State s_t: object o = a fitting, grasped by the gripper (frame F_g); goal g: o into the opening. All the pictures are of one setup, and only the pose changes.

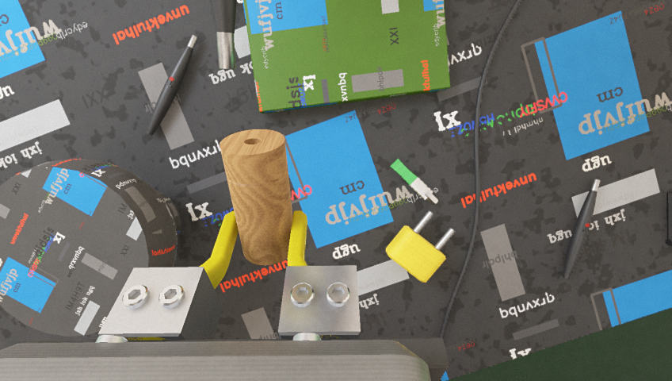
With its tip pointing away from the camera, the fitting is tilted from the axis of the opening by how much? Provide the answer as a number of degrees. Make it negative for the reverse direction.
-8

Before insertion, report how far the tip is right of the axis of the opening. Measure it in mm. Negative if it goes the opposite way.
-3.1
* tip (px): [227, 68]
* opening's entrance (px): [252, 141]

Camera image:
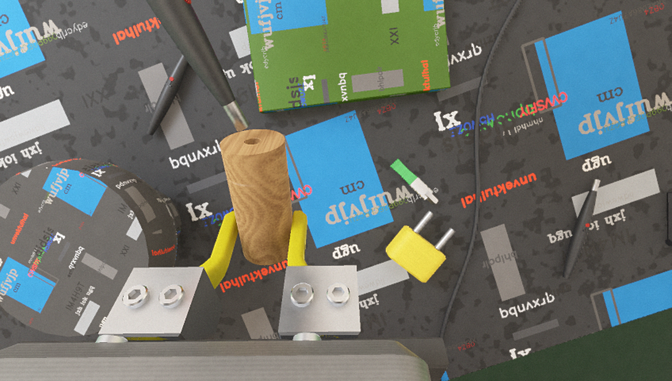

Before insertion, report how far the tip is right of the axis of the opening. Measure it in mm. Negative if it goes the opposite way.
-1.9
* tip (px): [243, 127]
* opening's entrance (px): [252, 141]
